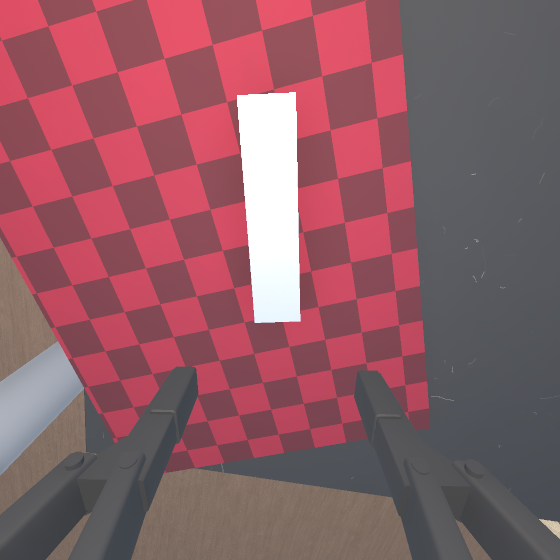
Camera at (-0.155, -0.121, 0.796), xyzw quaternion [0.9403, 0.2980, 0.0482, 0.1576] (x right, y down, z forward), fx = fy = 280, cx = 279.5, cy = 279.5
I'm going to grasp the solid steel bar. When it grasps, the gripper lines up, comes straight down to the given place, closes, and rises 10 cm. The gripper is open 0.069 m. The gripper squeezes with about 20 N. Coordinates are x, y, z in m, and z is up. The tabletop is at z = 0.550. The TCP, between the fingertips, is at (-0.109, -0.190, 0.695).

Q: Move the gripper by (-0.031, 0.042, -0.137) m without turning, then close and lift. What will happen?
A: It's held firmly, and lifts cleanly.

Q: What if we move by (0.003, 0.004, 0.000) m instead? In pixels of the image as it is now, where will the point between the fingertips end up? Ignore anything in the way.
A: (287, 379)
